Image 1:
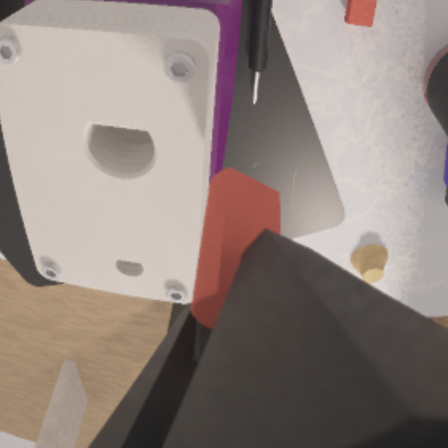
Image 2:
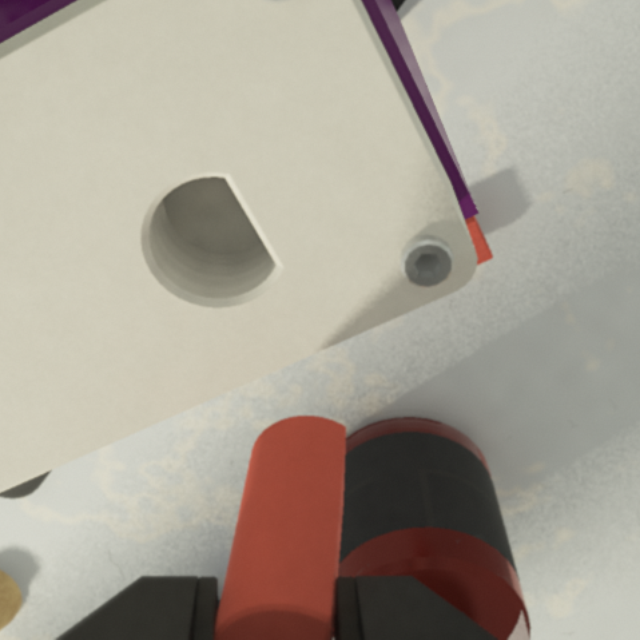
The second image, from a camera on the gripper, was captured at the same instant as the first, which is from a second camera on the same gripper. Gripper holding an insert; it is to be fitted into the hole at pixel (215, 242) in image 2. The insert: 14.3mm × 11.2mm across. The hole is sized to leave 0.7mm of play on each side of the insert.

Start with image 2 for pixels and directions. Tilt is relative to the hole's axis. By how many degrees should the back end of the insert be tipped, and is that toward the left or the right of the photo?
5°, toward the right.
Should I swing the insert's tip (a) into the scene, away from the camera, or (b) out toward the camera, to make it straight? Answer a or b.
a
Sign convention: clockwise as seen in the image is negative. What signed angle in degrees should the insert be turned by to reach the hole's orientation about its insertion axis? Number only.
28
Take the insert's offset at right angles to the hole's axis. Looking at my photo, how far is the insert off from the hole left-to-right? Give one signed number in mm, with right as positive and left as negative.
+13.0 mm
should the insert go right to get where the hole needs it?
no
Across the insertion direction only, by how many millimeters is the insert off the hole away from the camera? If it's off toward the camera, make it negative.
+24.6 mm
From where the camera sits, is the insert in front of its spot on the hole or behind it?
behind
